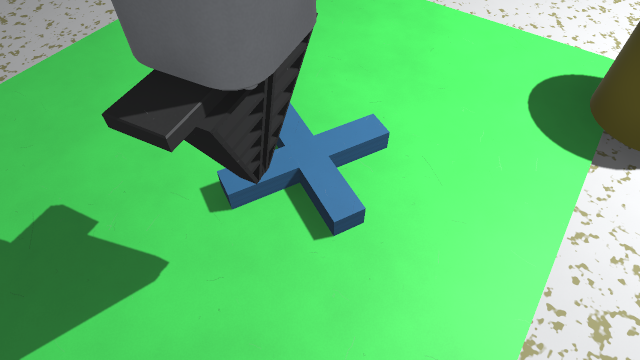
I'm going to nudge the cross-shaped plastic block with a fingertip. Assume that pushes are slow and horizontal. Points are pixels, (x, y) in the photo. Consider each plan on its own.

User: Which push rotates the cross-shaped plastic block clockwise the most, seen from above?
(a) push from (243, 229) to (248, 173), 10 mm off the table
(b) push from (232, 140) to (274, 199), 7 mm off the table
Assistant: (a)

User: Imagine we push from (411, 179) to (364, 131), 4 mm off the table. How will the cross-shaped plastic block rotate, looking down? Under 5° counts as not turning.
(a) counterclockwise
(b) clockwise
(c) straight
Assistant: a

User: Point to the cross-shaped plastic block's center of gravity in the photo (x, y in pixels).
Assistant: (306, 158)

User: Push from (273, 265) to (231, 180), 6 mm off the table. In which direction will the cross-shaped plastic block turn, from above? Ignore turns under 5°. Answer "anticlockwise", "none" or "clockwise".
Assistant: clockwise

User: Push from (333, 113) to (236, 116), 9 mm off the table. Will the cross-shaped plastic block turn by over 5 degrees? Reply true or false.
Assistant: true

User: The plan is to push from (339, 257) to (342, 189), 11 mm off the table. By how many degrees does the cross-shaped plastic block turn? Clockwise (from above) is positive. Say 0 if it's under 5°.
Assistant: -15

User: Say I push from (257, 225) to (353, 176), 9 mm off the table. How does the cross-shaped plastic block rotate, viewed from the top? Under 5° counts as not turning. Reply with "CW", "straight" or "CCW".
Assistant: CCW

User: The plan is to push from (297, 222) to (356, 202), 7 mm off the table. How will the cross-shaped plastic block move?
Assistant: It slides, and turns counterclockwise by about 25° (seen from above).
